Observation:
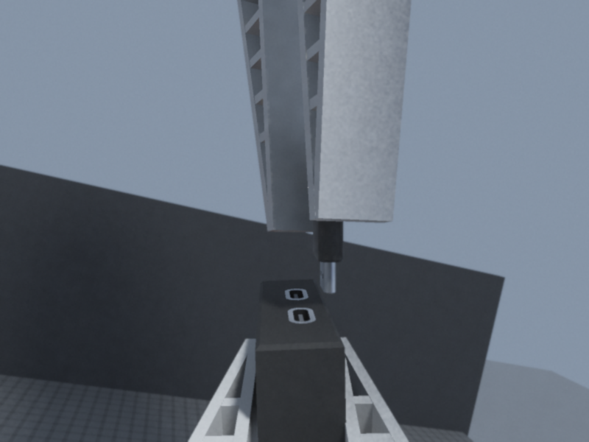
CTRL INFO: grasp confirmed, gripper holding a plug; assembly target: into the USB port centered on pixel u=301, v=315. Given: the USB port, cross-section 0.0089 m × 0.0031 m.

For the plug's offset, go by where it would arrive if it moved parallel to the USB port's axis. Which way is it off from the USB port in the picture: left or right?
Right
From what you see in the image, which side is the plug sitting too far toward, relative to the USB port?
The right
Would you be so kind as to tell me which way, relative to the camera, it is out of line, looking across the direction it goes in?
Away from the camera
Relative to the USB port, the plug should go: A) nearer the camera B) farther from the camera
A
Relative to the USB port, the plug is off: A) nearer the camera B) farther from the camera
B
